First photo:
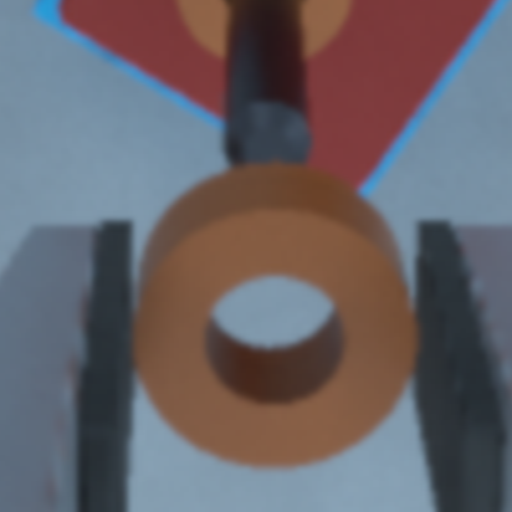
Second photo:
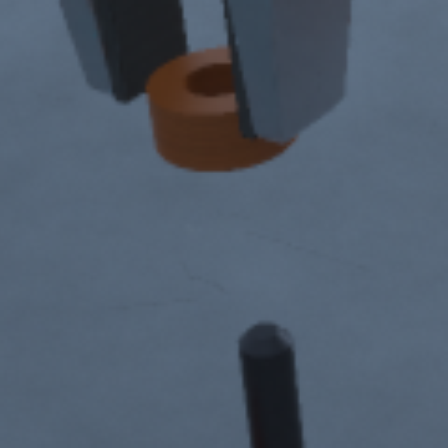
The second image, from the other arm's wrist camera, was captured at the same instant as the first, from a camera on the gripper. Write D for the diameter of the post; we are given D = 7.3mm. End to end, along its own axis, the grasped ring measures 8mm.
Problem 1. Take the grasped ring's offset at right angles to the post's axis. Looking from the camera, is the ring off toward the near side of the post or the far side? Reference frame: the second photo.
Near side
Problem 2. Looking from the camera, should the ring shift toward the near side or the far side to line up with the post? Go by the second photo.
Far side
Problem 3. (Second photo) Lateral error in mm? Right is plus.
-1.8 mm
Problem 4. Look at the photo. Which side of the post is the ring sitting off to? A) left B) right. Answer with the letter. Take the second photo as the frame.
A
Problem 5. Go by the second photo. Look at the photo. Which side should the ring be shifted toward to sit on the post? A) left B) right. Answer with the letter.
B
